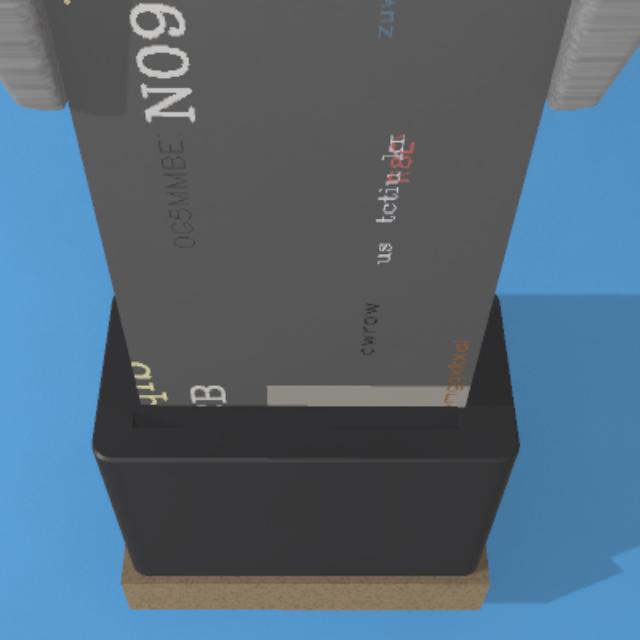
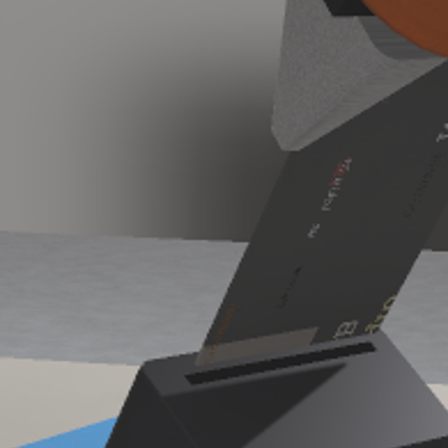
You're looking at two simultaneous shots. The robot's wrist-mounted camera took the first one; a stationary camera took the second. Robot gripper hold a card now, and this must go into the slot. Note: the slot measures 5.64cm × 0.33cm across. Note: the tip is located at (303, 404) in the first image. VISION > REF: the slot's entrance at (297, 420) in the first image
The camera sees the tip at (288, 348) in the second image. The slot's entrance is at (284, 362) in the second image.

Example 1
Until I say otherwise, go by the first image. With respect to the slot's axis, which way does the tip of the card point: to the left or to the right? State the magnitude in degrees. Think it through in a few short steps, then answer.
Tip at (303, 404)
50 mm back along its center line: (305, 170)
If it were straight, that would be at (303, 168)
The difference has a component of 2.8 px to the right
At about 8.15 px/mm, that's 2.8 / 8.15 = 0.3 mm
Its back end leans asin(0.3 / 50) = 0° that way
So: 0 deg
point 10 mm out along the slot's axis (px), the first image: (296, 385)
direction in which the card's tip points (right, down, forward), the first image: [-0.01, 0.52, 0.85]
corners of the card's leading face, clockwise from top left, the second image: (198, 362), (370, 331), (372, 334), (200, 365)
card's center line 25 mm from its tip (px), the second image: (330, 264)
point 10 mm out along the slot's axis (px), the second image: (300, 330)
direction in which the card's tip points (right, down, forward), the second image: [-0.33, 0.61, 0.72]
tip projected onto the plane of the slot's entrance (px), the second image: (280, 363)
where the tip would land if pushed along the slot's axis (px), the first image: (303, 420)
